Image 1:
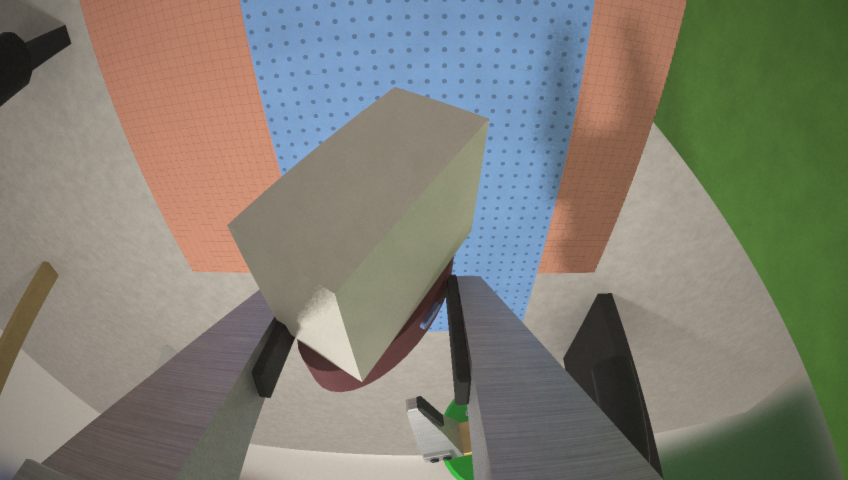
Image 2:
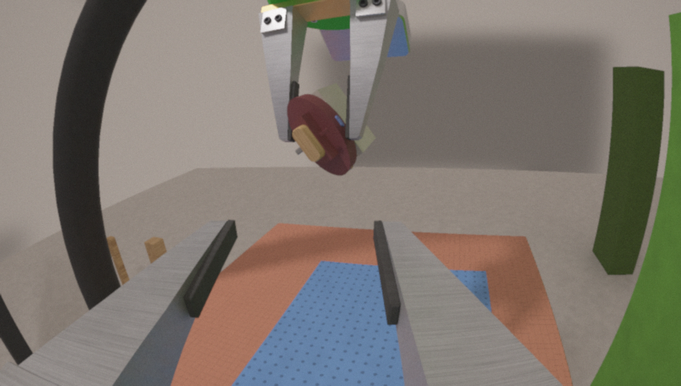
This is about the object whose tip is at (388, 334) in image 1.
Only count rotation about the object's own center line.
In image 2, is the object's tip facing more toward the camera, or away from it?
toward
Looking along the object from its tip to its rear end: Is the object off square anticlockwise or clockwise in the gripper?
anticlockwise
